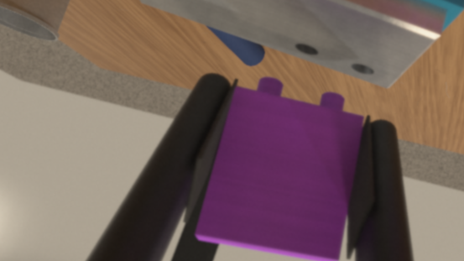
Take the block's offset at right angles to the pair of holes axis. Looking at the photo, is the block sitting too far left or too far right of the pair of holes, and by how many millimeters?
Too far left, 6.1 mm

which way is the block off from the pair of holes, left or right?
left

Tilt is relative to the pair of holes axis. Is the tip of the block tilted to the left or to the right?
The tip is tilted to the left.

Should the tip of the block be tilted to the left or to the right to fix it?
The tip should be tilted to the right.

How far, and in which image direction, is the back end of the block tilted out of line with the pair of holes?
6° to the right

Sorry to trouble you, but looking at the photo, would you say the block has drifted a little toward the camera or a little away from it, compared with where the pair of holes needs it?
toward

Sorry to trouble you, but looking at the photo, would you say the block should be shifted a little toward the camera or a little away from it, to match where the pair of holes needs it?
away

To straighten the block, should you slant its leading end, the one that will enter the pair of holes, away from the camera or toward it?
toward

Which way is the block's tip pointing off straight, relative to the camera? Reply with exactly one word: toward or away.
away
